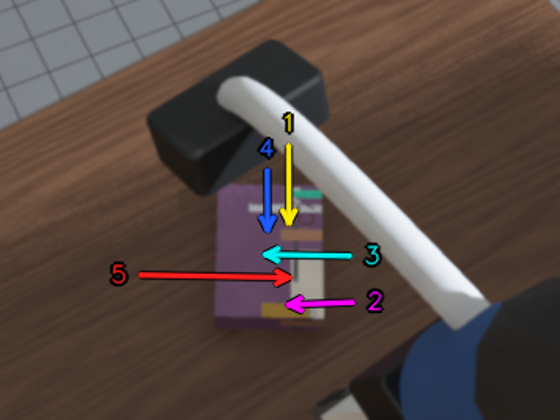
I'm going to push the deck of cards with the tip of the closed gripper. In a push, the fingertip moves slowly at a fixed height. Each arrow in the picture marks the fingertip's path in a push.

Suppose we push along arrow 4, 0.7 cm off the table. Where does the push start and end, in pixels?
From (267, 170) to (267, 229)

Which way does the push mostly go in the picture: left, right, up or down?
down

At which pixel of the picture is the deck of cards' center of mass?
(269, 256)

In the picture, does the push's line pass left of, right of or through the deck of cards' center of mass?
Through it

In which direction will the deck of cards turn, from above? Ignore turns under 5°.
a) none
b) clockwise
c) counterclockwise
a
